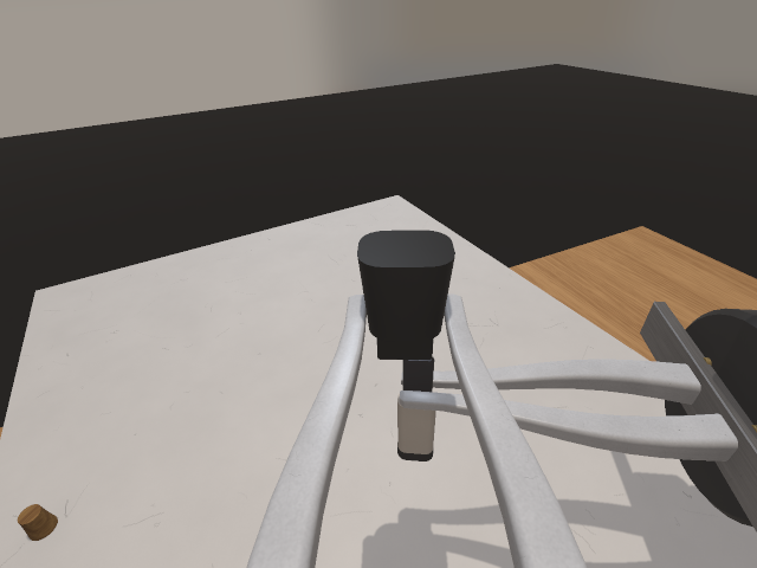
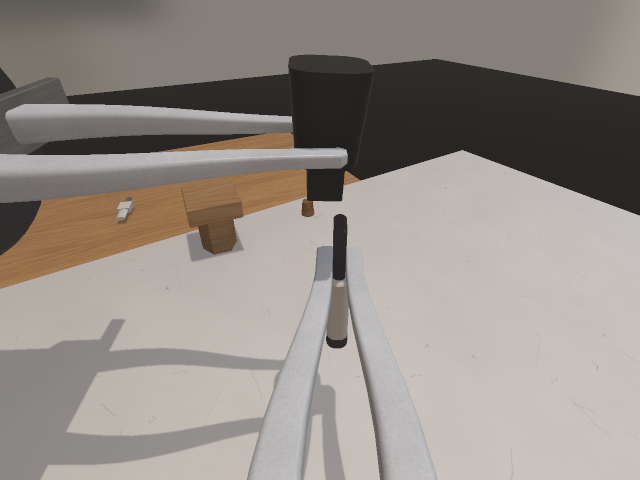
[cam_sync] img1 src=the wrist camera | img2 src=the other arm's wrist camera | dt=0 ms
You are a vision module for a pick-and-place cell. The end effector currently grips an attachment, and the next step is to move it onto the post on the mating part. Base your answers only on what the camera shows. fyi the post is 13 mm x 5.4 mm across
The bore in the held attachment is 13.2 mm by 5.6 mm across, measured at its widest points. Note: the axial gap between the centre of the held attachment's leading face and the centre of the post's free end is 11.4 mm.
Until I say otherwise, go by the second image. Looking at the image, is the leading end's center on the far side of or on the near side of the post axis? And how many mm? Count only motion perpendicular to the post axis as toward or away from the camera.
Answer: Far side, 5.4 mm
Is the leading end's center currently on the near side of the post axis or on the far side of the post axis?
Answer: Far side
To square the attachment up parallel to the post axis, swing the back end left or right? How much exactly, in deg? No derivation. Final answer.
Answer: Left, 3 deg
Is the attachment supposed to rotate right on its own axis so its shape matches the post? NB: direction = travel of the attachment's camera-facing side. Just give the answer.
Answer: No
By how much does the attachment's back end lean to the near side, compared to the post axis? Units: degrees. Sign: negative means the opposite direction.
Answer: 0
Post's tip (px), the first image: (418, 357)
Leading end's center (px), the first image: (404, 348)
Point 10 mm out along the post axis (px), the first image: (419, 339)
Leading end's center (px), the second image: (323, 188)
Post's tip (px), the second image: (340, 221)
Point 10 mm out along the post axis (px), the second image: (341, 198)
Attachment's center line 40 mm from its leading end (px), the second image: (329, 75)
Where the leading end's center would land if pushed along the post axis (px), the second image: (323, 213)
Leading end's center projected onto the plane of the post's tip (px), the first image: (404, 369)
